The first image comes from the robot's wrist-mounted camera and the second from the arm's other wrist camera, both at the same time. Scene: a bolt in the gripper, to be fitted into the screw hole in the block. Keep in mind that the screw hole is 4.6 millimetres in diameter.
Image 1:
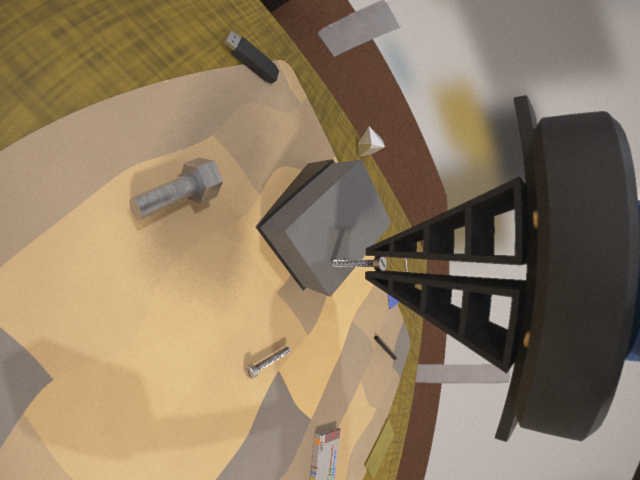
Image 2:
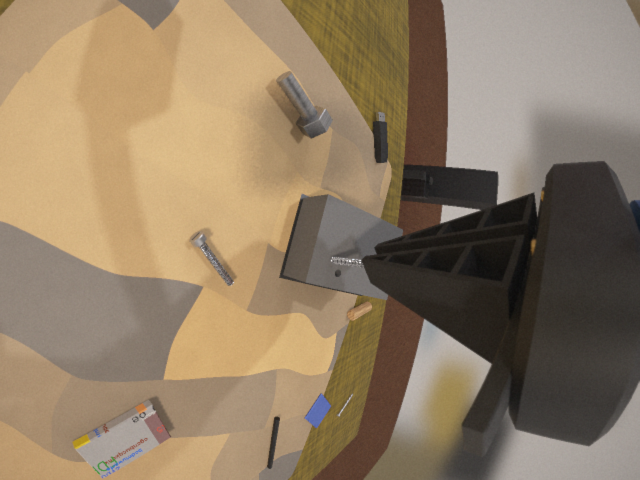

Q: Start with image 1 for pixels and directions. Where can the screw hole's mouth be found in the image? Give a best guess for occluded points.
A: [344, 261]
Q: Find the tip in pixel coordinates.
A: [334, 263]
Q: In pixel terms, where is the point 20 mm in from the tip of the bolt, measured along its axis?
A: [362, 263]
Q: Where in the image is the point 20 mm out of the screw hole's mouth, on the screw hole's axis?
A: [369, 268]
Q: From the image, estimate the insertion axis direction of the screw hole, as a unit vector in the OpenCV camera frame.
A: [-0.61, -0.13, 0.78]
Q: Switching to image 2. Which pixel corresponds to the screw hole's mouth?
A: [338, 273]
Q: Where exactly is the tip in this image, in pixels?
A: [333, 260]
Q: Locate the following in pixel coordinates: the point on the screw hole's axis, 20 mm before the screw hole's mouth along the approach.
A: [361, 278]
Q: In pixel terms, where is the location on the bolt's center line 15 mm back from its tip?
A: [354, 262]
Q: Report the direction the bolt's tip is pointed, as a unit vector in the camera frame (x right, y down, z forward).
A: [-0.69, -0.07, 0.72]
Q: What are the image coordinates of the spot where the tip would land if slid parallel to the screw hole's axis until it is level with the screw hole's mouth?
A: [331, 259]
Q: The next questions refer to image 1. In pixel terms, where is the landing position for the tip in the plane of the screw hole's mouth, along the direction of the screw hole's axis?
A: [332, 262]
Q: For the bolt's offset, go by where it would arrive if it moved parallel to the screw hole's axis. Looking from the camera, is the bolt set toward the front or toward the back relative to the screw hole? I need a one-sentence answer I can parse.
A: It is set toward the front.
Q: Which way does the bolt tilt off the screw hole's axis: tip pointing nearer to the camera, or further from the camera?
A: Nearer
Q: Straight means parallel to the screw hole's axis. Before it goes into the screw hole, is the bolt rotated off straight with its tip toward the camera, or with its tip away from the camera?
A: It's rotated with its tip toward the camera.
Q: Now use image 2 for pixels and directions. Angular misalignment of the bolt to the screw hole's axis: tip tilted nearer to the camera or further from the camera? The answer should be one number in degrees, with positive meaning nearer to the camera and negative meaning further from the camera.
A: +10
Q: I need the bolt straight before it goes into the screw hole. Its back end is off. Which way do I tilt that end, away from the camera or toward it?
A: Toward the camera.
